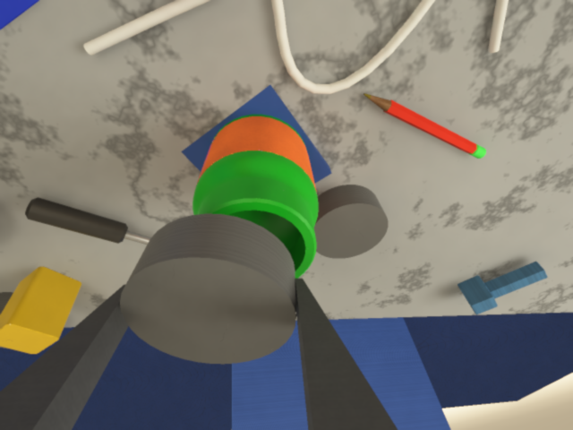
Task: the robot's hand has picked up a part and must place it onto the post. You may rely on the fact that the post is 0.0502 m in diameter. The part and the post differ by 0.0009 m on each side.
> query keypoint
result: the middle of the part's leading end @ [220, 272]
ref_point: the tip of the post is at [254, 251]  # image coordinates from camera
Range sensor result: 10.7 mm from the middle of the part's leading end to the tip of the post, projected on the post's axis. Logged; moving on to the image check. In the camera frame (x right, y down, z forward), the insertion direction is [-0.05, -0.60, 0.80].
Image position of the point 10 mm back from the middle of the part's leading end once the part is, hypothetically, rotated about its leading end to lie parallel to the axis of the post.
[217, 294]
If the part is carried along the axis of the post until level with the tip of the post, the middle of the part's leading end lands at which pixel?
[224, 252]
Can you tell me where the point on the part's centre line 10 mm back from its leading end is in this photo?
[215, 294]
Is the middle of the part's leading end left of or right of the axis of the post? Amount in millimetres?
11.8 mm left
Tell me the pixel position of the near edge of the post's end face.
[261, 202]
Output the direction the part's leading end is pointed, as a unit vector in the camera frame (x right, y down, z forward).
[0.00, -0.60, 0.80]
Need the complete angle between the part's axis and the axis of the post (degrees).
2.8
